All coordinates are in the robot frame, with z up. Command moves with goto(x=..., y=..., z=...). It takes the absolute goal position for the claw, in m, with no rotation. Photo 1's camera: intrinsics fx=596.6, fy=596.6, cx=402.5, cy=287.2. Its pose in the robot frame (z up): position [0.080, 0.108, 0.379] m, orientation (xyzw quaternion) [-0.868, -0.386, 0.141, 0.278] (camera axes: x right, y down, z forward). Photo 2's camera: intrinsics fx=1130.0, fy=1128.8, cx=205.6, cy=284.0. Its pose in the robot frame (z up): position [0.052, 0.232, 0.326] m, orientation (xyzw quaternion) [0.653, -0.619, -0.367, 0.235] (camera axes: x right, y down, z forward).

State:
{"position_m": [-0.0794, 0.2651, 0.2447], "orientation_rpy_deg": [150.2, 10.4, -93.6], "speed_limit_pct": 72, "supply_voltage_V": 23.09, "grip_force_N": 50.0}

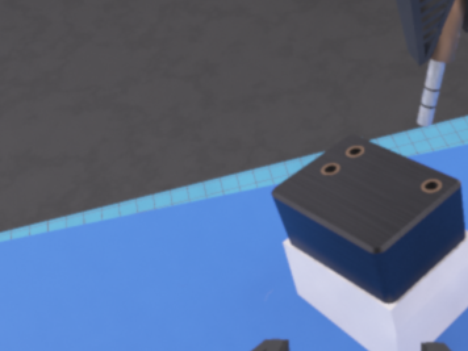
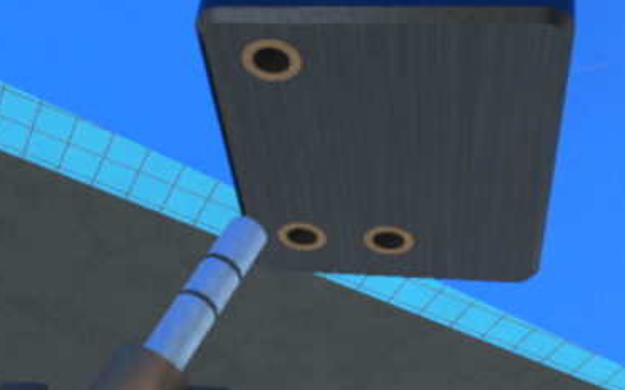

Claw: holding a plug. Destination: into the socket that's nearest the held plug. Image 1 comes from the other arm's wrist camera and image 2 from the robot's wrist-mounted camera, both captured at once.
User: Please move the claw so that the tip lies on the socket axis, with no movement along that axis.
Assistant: goto(x=-0.0822, y=0.2669, z=0.2443)
